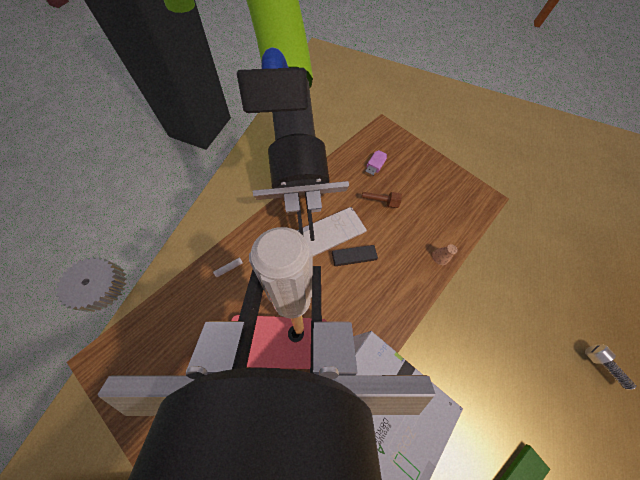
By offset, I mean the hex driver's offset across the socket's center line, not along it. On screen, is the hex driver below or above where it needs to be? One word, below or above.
above

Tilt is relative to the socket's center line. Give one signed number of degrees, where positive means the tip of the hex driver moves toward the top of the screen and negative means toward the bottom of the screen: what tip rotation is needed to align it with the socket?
6

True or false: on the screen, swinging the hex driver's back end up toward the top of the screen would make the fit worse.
True

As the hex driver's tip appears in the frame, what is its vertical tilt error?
Tip tilted down

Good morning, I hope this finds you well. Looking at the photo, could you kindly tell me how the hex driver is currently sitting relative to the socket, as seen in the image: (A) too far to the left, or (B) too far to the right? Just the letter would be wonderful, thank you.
B

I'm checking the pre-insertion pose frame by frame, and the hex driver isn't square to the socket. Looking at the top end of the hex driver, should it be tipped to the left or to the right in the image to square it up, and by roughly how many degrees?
To the right, about 2°

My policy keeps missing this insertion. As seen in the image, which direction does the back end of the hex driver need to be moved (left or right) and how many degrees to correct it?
Right, 2 degrees
